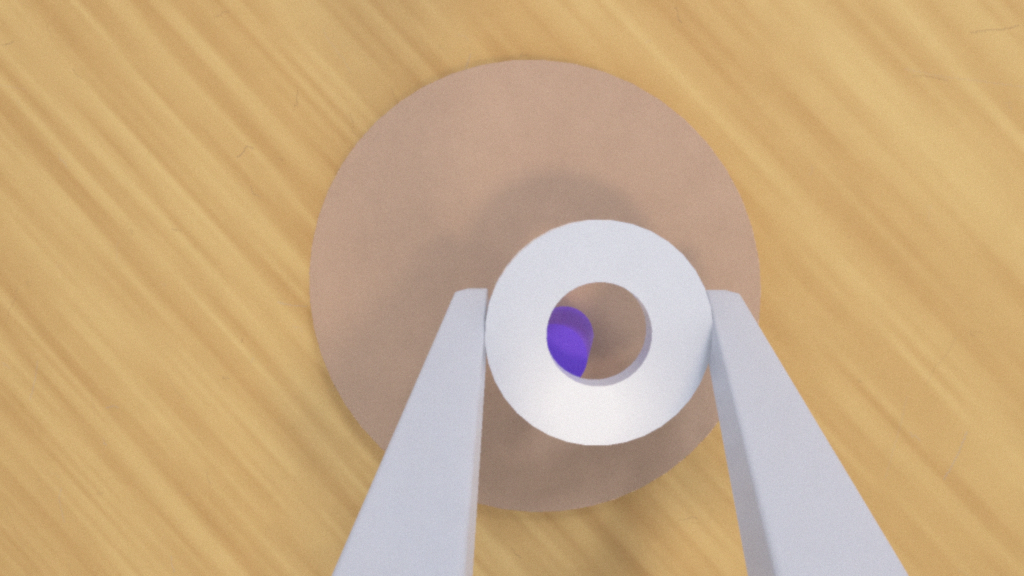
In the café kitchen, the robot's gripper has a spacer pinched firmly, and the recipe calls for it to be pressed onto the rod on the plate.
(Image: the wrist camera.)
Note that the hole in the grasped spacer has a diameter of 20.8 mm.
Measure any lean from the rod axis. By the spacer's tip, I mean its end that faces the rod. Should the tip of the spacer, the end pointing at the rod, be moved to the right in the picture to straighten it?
Yes
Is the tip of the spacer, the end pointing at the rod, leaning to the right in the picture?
No
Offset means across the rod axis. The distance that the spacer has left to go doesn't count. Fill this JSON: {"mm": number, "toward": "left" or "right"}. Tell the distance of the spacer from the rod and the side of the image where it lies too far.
{"mm": 9.0, "toward": "right"}
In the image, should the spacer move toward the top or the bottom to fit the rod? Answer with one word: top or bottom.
bottom
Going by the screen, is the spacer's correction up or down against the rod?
The correction is down on the screen.
